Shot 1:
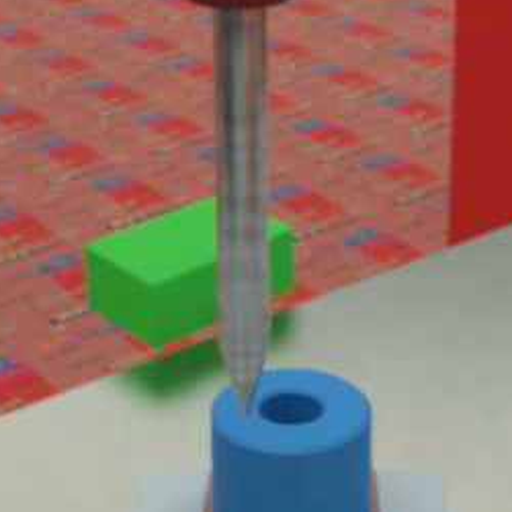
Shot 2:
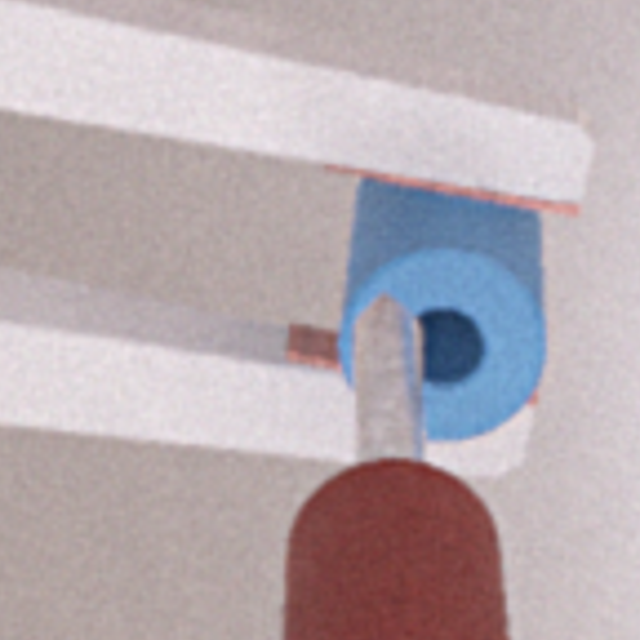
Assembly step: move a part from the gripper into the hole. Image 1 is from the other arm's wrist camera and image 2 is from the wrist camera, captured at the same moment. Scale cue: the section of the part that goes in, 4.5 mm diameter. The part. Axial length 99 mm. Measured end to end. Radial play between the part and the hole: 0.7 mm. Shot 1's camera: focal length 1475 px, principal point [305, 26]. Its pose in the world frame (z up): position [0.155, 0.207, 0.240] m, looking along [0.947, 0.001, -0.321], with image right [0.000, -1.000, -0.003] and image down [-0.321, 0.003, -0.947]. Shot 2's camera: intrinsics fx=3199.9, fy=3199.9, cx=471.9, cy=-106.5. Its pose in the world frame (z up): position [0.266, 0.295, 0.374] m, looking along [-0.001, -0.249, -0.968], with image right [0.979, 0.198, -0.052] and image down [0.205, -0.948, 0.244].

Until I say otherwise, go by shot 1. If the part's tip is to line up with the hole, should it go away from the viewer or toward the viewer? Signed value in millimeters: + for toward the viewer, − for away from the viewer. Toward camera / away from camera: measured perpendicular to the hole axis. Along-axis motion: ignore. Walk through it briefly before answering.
Shot 1: leading end at [245, 414], hole at [291, 406]
Shot 2: leading end at [385, 295], hole at [442, 348]
Let g be the gap along the axis, d the offset away from shot 1's camera, and s the offset to the right in shot 1
s ≈ -4.1 mm
In shot 1 it looks -0.7 mm out along the axis: 0.86 g + 0.5 d + 0.01 s = -0.7
In shot 2 it looks -4.1 mm across the axis (right is positive): 0.99 d - 0.14 s = -4.1
Solving: g = 2.0 mm, d = -4.7 mm
=> -4.7
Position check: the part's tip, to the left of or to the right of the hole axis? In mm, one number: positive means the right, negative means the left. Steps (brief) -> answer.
Leading end at [245, 414], hole at [291, 406]
Gap along the axis ≈ 2.0 mm
Pushed straight in, it lands at [245, 434]
Its miss has a component of 45.7 px to the left
Scale that way ≈ 11.25 px/mm
Offset = 45.7 / 11.25 = 4.1 mm
=> -4.1
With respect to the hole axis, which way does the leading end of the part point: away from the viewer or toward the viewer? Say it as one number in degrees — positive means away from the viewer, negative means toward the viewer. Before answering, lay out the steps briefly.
If it were straight, the part would be seen about 59° from end-on
It's seen about 62° from end-on
Its tail end leans 62 - 59 = 3° away from the viewer, so its leading end points toward the viewer
=> -3
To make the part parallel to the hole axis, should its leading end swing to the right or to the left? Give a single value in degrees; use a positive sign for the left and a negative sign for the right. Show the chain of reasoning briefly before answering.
Leading end at [245, 414]
30 mm back along its center line: [240, 82]
If it were straight, that would be at [241, 86]
The difference has a component of 0.8 px to the left
At about 12.23 px/mm, that's 0.8 / 12.23 = 0.1 mm
Its tail end leans asin(0.1 / 30) = 0° that way
=> 0
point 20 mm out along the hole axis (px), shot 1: [290, 200]
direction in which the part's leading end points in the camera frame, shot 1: [0.00, 0.97, 0.23]
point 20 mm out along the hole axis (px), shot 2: [438, 472]
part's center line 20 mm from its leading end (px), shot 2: [389, 416]
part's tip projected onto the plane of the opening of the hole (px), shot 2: [386, 284]
